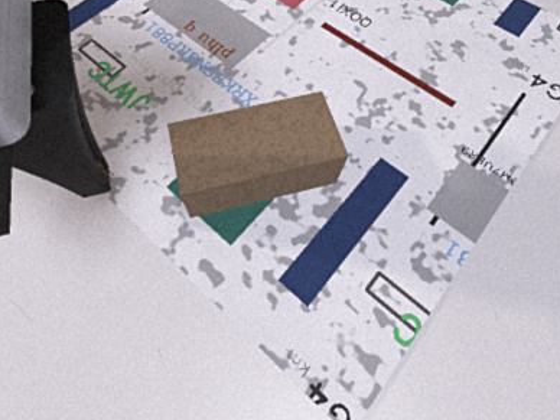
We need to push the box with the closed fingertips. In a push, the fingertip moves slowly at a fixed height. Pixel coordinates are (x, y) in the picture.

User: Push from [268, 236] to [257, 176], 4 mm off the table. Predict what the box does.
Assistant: It slides along with almost no turn.
